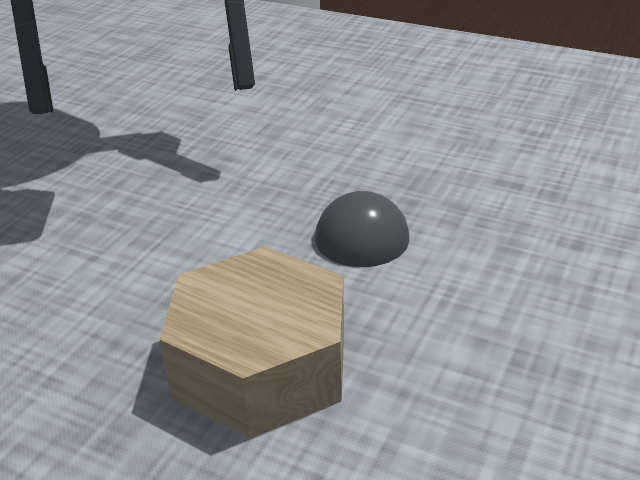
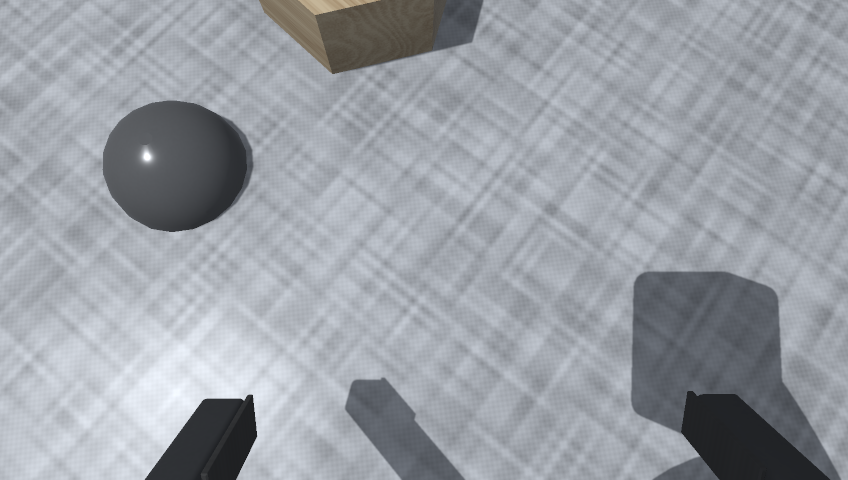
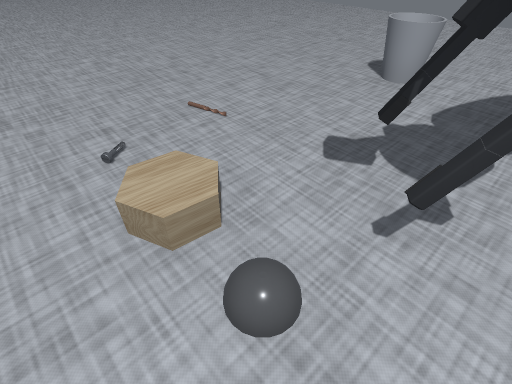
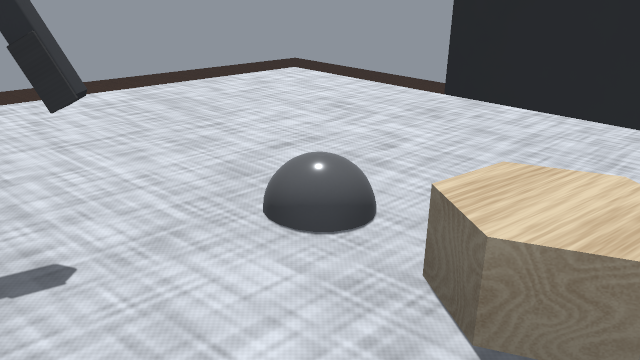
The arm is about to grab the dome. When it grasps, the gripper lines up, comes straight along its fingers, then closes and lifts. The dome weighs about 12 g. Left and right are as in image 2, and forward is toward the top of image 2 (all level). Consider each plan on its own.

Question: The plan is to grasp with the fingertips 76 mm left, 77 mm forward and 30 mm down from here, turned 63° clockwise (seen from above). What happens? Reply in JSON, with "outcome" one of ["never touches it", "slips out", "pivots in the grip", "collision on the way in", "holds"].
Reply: {"outcome": "slips out"}

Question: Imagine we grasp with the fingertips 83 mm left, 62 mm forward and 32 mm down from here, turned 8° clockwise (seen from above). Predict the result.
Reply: It slips out of the fingers as they lift.
